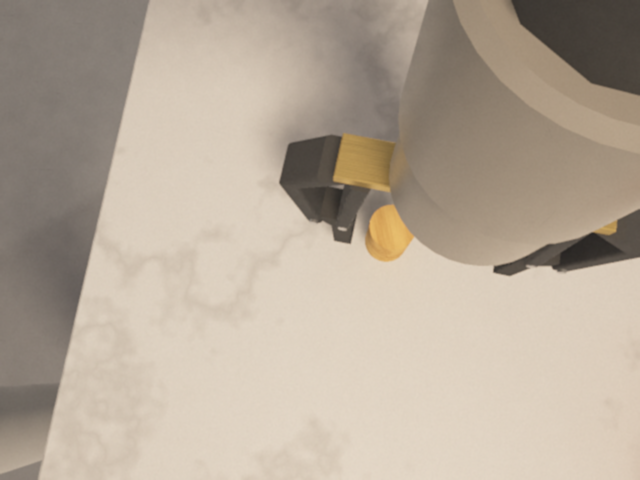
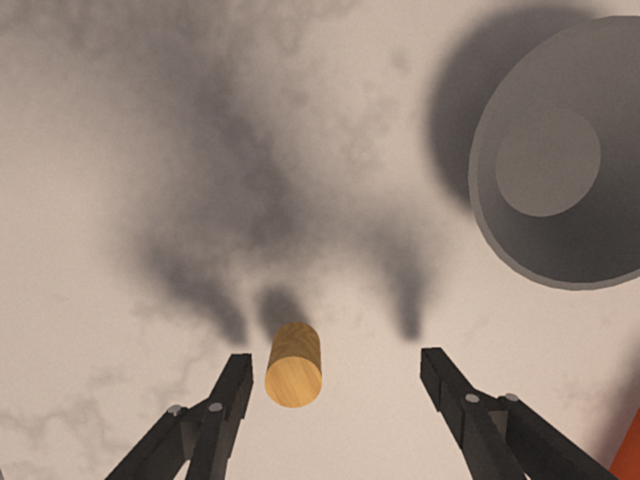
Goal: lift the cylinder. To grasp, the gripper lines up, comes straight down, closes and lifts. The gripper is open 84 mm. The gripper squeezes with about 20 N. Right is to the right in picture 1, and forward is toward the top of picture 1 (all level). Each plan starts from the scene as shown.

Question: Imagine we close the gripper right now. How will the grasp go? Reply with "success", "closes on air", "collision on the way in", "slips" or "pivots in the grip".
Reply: success

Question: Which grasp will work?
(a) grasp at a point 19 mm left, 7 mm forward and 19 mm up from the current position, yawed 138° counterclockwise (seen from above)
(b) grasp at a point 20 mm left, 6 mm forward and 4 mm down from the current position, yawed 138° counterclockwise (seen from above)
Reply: (b)

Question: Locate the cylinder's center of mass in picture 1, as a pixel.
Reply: (389, 234)

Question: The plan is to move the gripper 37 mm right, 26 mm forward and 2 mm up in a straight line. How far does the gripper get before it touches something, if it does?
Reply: About 12 mm

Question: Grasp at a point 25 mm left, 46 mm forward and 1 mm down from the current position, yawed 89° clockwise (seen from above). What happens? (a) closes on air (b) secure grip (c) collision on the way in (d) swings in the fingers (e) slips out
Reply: c

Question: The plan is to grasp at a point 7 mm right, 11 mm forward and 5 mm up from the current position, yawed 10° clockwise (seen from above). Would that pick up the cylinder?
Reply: No

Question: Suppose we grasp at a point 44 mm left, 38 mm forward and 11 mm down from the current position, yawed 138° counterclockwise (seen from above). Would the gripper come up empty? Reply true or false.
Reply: true

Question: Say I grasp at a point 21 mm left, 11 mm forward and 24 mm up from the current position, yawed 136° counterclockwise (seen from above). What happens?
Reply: The fingers miss it, and close on air.

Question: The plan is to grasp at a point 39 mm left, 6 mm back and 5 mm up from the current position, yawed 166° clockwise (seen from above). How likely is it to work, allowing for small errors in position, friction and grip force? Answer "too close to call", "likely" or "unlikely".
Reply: too close to call

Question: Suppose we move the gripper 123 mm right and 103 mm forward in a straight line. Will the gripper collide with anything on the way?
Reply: Yes.
